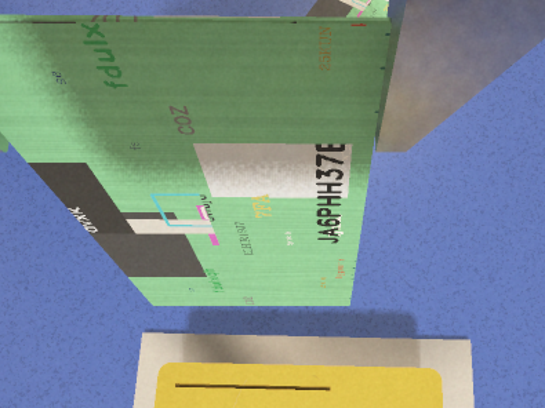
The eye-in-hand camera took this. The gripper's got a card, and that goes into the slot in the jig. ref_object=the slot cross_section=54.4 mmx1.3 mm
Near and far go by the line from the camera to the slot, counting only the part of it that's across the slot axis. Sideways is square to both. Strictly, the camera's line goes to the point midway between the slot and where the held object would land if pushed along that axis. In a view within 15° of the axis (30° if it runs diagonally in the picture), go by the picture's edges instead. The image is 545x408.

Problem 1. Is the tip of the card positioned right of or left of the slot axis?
right

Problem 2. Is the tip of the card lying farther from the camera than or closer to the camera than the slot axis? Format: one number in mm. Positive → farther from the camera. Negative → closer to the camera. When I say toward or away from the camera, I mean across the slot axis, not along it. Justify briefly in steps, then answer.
Lower end at [251, 304], slot at [252, 386]
Gap along the axis ≈ 42.9 mm
Pushed straight in, it lands at [268, 346]
Its miss has a component of 28.2 px farther from the camera
Scale that way ≈ 2.73 px/mm
Offset = 28.2 / 2.73 = 10.3 mm
Answer: 10.3

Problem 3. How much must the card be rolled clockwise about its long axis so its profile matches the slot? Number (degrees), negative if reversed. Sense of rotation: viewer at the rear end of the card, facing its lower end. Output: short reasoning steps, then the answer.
Across its lower end, its midline runs from [158, 304] to [344, 304]
Matched to the slot, that would run from [158, 302] to [344, 306]
So it's rolled about 1° counterclockwise
Answer: 1

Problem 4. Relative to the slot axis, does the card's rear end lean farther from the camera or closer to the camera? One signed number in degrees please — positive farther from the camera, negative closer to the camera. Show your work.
Lower end at [251, 304]
50 mm back along its center line: [214, 201]
If it were straight, that would be at [211, 207]
The difference has a component of 4.2 px farther from the camera
At about 4.98 px/mm, that's 4.2 / 4.98 = 0.8 mm
Its rear end leans asin(0.8 / 50) = 1° that way, so its lower end points closer to the camera
Answer: 1
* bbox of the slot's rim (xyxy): [178, 383, 327, 390]
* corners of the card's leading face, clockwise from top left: [158, 302], [344, 303], [344, 306], [158, 305]
